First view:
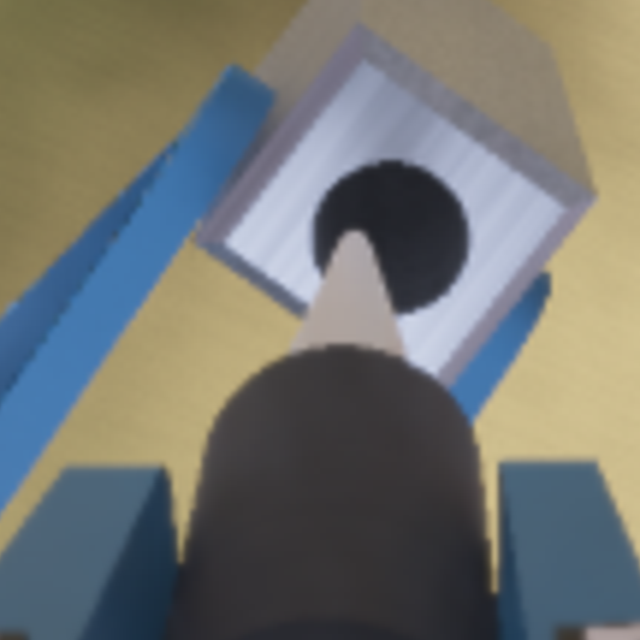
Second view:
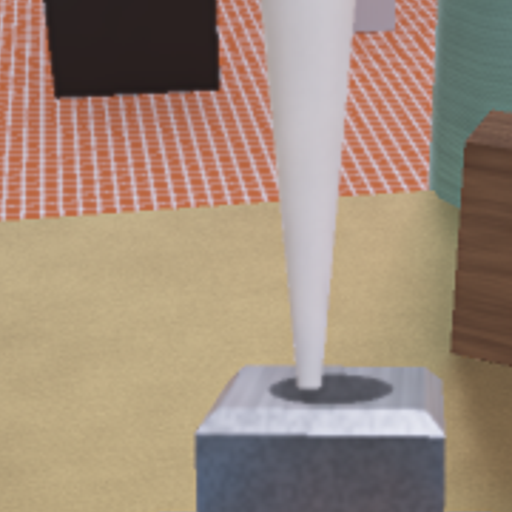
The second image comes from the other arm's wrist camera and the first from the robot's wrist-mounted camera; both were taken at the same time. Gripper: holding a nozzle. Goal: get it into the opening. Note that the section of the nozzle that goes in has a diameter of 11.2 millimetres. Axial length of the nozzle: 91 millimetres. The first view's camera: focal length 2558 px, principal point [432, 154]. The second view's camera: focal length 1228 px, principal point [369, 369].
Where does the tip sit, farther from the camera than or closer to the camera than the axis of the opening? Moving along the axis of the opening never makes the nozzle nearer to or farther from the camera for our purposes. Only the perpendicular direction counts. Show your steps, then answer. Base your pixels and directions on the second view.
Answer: The second view: tip at [309, 386], opening at [330, 388]
The first view: tip at [354, 246], opening at [390, 239]
Let g be the gap along the axis, d the offset away from the second view's camera, and s the offset to the right in the second view
s ≈ -2.1 mm
In the second view it looks 0.3 mm out along the axis: 0.97 g + 0.24 d = 0.3
In the first view it looks 0.6 mm out along the axis: 0.24 g - 0.84 d + 0.48 s = 0.6
Solving: g = 0.7 mm, d = -1.7 mm
Answer: closer
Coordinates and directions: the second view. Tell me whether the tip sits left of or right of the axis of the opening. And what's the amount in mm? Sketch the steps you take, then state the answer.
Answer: Tip at [309, 386], opening at [330, 388]
Gap along the axis ≈ 0.7 mm
Pushed straight in, it lands at [309, 393]
Its miss has a component of 21.5 px left
Scale that way ≈ 10.42 px/mm
Offset = 21.5 / 10.42 = 2.1 mm
Answer: 2.1 mm left
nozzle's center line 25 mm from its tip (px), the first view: [349, 340]
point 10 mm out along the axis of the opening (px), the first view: [388, 273]
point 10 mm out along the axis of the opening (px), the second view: [330, 286]
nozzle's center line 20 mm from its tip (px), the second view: [308, 173]
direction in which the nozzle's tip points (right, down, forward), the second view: [-0.01, 0.98, 0.22]
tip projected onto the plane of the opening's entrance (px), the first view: [354, 243]
